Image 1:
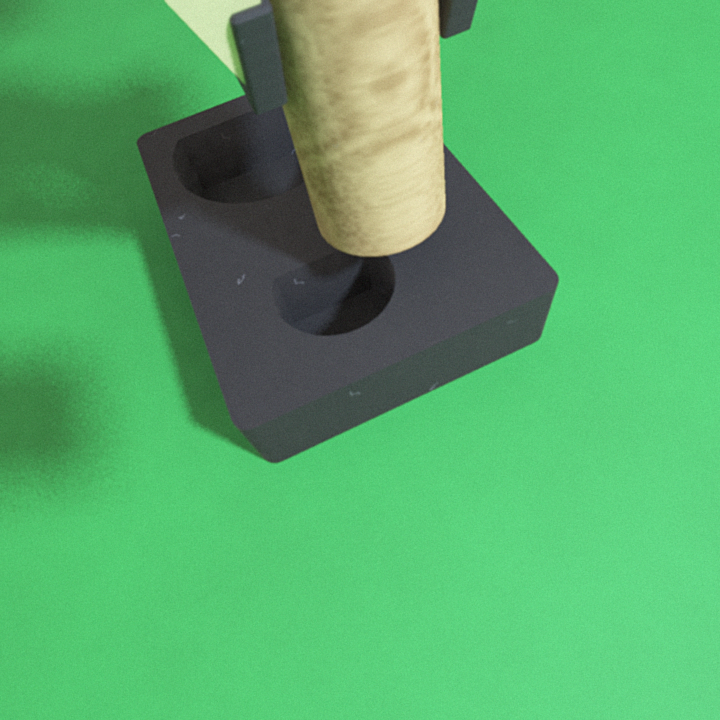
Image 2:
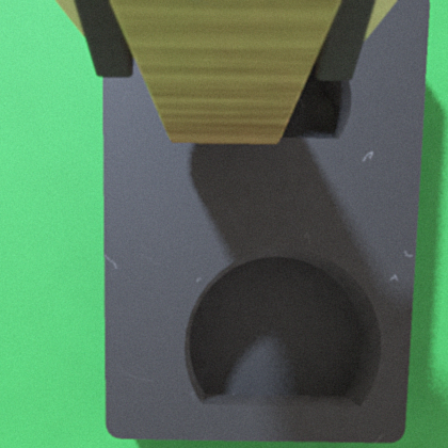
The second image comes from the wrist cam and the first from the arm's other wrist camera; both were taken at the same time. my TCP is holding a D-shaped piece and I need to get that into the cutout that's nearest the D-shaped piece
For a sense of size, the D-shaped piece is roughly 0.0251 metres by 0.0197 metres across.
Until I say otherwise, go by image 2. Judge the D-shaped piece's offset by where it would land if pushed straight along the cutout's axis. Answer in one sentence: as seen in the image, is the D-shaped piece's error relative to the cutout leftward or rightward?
Its error is leftward.
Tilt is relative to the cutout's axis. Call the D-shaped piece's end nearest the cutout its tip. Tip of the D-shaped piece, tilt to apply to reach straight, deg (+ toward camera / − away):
4.8°
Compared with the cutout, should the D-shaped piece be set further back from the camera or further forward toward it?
Further back
